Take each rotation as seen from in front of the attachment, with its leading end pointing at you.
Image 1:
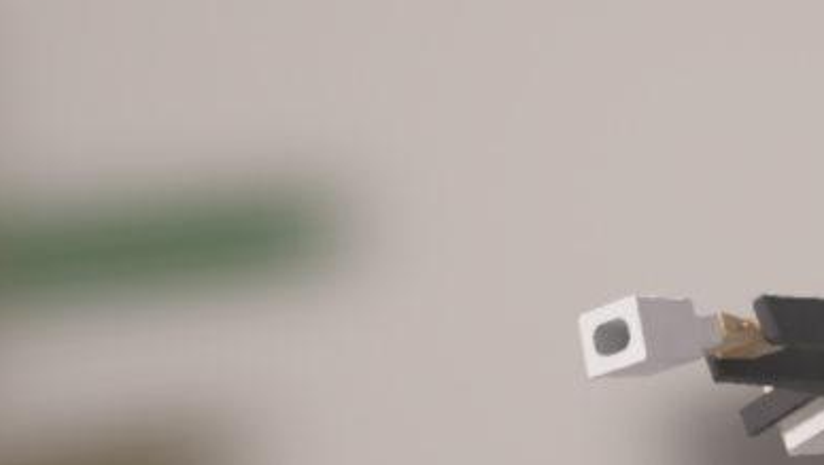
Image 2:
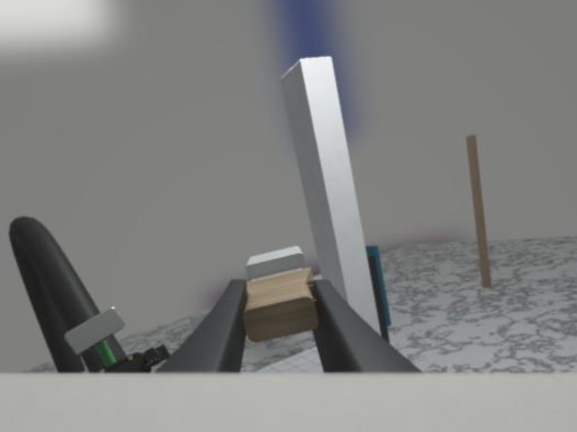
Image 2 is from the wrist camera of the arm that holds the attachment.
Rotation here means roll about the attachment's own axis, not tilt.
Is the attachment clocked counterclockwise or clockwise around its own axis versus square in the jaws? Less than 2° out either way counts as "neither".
clockwise

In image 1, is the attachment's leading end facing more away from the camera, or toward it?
toward

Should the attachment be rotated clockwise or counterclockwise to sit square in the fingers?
counterclockwise
